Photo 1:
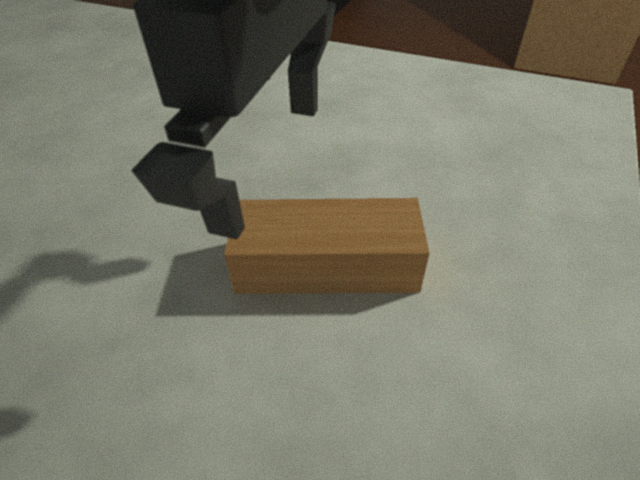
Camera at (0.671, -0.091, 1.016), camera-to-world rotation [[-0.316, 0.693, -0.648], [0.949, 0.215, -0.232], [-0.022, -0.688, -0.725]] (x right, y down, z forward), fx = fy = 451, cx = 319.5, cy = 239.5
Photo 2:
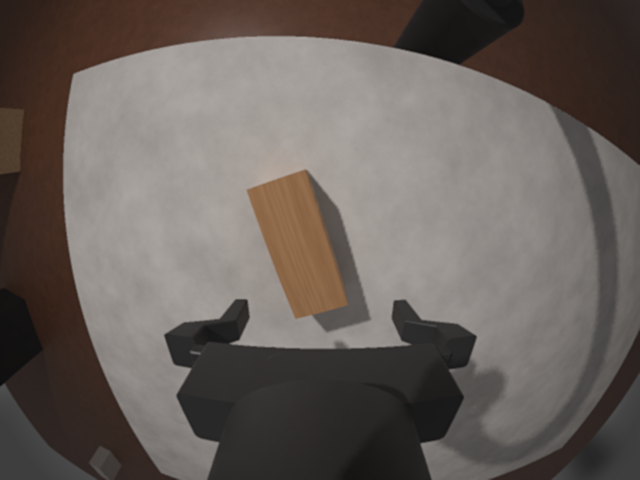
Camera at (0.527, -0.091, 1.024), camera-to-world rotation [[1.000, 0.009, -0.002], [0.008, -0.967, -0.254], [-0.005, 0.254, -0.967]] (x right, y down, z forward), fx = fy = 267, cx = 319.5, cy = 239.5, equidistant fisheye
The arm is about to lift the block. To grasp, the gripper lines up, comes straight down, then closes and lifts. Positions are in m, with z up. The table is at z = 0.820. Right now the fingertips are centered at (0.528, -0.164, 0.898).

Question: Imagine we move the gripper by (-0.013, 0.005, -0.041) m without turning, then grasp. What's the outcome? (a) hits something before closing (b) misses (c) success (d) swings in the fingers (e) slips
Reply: b

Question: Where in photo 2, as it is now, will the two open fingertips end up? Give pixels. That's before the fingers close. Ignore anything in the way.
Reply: (244, 272) and (360, 274)
